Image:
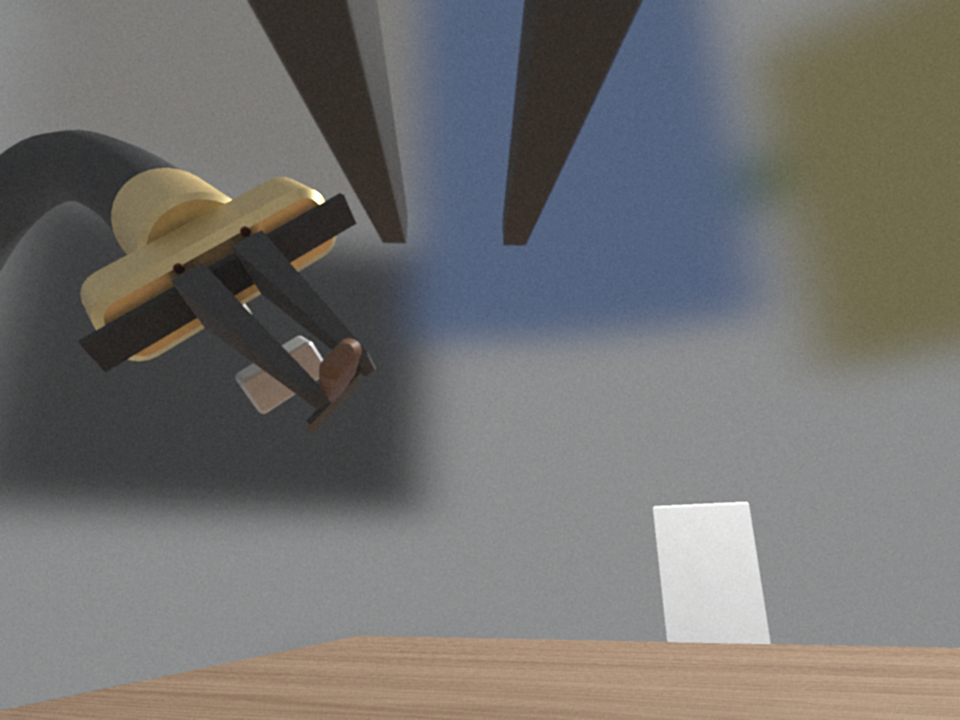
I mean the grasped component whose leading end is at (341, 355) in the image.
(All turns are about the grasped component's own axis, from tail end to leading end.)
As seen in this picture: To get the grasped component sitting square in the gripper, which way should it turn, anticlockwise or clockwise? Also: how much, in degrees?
clockwise, 11°
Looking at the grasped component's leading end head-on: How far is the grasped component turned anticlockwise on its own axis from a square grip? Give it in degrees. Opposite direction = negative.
+11
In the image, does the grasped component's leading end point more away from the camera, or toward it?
toward
